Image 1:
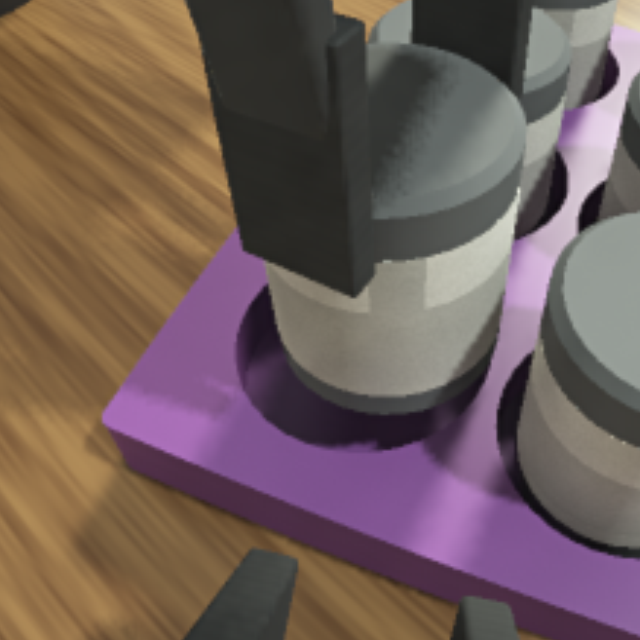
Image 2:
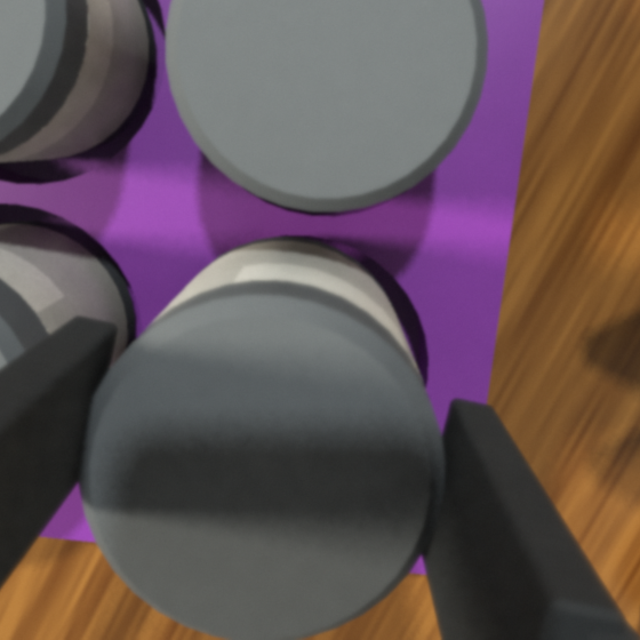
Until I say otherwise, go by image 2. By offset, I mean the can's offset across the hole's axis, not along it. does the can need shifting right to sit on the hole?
yes
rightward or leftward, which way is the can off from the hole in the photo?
leftward
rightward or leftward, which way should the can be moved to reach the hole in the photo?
rightward
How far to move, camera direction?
5 mm away from the camera.
